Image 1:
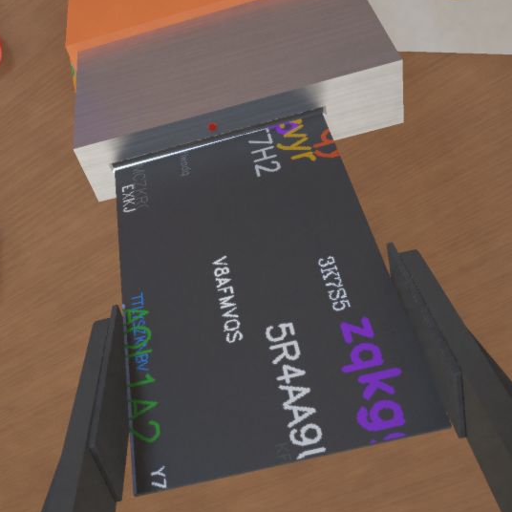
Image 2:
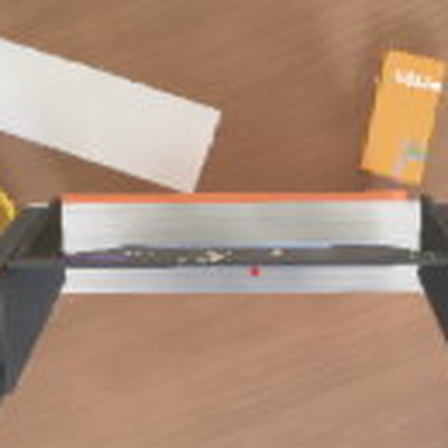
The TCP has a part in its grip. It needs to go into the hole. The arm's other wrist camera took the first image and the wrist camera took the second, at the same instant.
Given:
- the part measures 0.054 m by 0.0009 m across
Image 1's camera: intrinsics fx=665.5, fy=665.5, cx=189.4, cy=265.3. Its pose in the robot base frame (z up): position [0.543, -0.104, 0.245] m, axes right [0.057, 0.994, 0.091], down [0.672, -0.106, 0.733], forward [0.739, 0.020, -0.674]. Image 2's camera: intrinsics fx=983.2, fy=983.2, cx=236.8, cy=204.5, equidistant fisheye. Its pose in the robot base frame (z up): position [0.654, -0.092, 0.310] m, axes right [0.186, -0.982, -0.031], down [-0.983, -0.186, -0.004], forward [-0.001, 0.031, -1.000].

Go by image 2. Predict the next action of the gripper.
It's lined up and straight, so guide it straight in.
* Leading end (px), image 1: (216, 142)
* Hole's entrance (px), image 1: (216, 140)
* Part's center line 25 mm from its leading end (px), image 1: (232, 211)
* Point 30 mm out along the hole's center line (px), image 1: (232, 222)
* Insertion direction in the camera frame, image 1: [-0.09, -0.73, 0.67]
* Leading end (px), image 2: (254, 248)
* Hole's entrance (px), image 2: (254, 250)
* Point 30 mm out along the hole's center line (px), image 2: (252, 258)
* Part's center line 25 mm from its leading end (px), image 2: (250, 251)
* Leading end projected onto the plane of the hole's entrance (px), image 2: (254, 248)
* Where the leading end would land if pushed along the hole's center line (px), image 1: (216, 141)
